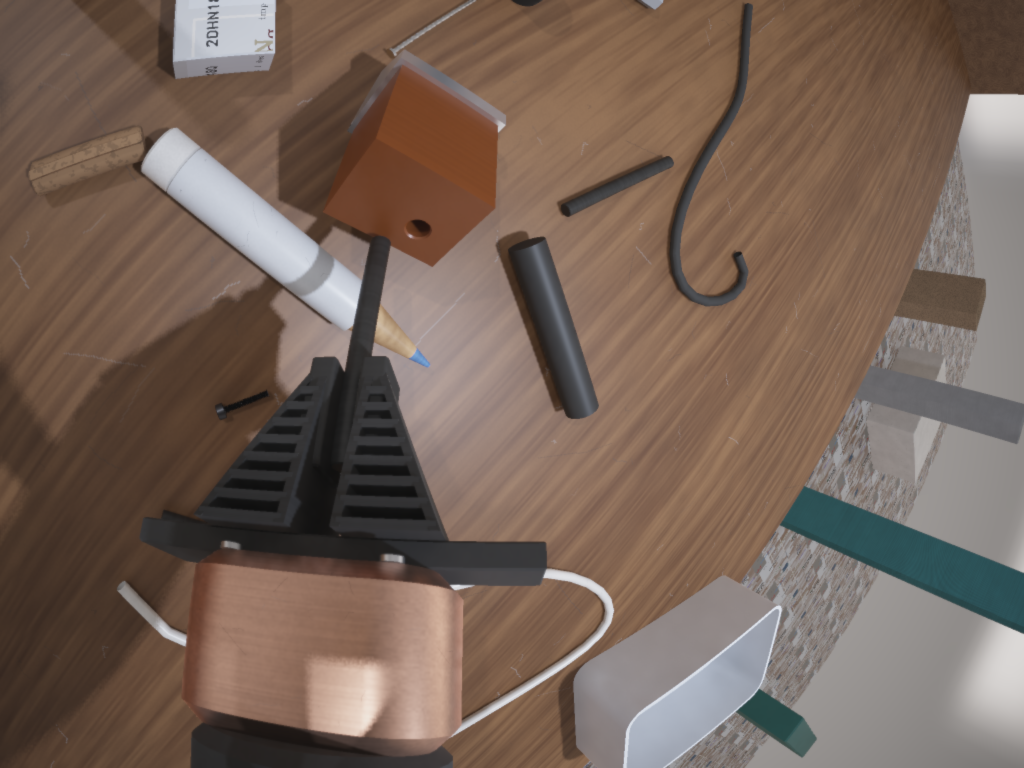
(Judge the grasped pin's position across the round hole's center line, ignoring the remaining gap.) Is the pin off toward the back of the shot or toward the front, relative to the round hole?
Toward the back

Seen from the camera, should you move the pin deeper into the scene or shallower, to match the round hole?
Shallower

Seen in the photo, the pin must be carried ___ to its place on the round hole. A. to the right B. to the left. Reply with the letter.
A

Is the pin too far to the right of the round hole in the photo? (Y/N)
N
